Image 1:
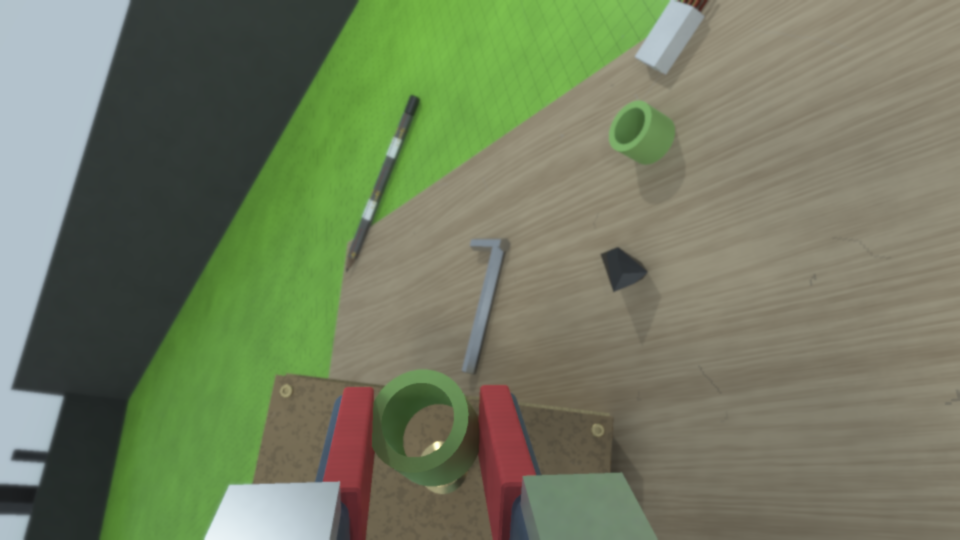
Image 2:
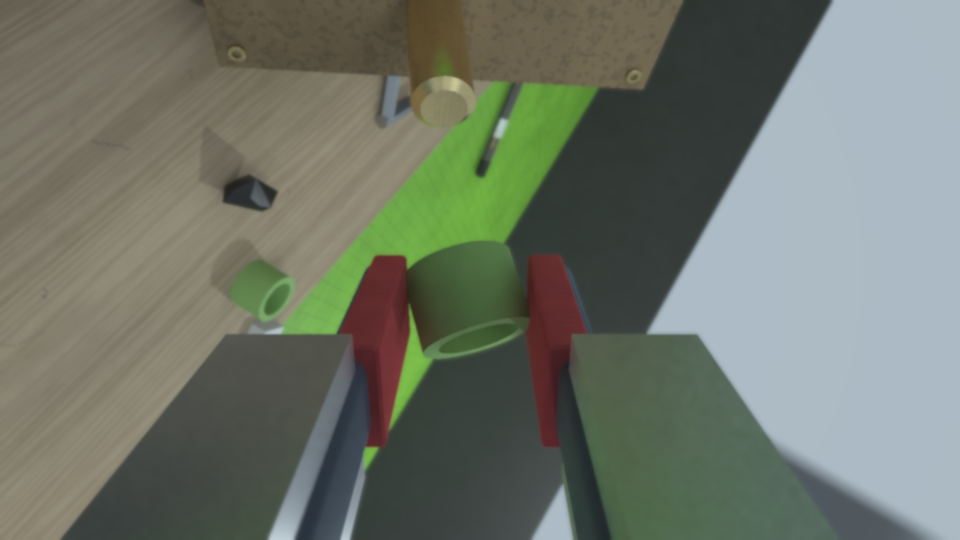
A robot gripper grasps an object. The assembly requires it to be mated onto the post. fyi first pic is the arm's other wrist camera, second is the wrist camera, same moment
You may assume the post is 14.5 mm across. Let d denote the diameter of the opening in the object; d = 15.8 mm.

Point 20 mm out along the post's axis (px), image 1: (438, 470)
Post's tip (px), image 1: (442, 467)
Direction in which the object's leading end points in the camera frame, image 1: [0.19, 0.49, 0.85]
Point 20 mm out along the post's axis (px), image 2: (450, 175)
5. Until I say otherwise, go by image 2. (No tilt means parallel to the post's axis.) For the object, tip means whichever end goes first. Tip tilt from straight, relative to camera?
14.3° toward the camera.
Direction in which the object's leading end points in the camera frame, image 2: [-0.29, -0.90, 0.32]
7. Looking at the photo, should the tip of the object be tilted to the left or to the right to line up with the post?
To the right.
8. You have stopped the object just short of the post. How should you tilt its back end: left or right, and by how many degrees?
Left, 10.4°
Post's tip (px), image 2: (444, 109)
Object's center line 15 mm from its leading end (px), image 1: (418, 419)
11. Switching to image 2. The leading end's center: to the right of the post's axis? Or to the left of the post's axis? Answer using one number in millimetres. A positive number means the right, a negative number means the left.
-0.7
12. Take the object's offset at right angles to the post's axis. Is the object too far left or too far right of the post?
left
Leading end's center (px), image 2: (456, 265)
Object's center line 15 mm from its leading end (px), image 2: (478, 336)
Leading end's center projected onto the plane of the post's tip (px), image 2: (443, 135)
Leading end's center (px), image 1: (436, 437)
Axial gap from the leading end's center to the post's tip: 36.7 mm
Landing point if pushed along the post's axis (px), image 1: (444, 439)
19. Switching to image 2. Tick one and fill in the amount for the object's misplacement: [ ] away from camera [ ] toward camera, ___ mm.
Away from camera, 7.9 mm
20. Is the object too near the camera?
No
